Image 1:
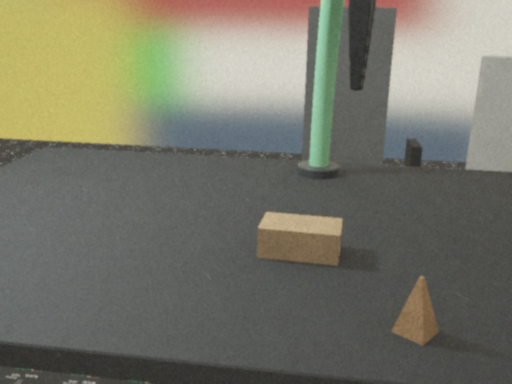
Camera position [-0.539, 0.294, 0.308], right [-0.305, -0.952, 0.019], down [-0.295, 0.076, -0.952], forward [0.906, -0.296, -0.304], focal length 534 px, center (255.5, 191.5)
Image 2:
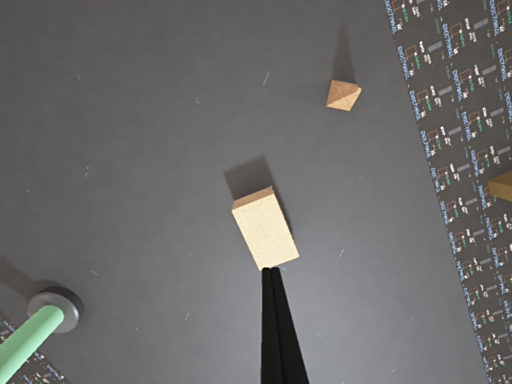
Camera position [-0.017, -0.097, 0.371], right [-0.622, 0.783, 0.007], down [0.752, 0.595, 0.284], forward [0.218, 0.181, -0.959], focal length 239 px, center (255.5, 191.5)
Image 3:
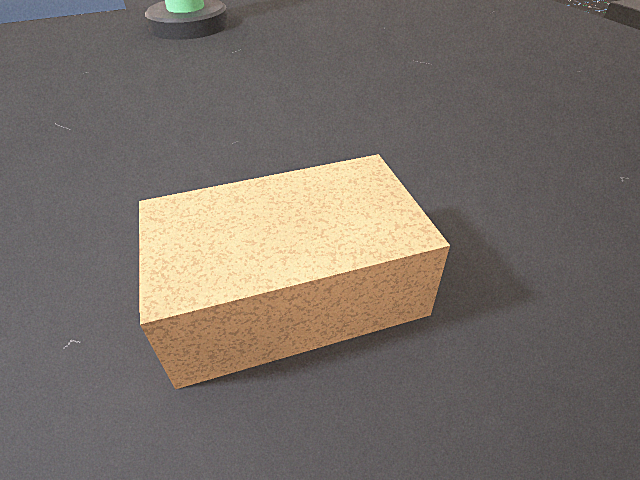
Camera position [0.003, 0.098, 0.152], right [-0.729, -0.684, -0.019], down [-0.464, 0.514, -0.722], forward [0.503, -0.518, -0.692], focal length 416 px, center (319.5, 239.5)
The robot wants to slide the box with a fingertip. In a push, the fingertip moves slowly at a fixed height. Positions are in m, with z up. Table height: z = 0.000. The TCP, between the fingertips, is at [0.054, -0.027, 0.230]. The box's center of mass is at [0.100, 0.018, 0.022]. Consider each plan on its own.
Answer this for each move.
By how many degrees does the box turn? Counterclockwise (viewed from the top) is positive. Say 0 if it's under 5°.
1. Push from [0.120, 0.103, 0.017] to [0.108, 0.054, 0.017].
0
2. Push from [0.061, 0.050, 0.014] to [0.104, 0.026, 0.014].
-24
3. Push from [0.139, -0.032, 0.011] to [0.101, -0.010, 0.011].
-18
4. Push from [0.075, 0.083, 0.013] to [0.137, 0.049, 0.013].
-41
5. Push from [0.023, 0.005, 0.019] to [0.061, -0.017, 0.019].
17
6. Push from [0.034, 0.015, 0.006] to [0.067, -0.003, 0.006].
17
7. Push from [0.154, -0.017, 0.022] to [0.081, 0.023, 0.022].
-27
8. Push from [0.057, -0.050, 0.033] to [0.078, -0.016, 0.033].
0
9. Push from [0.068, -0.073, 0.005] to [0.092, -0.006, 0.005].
0
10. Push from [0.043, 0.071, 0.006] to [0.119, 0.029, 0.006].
-38
